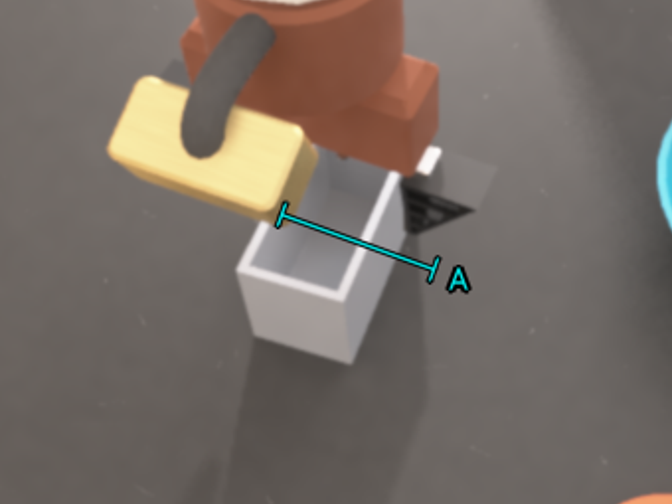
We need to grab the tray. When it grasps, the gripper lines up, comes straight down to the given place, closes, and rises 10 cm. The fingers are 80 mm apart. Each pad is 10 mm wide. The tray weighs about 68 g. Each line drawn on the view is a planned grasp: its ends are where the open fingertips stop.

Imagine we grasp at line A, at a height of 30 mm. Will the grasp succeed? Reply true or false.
true
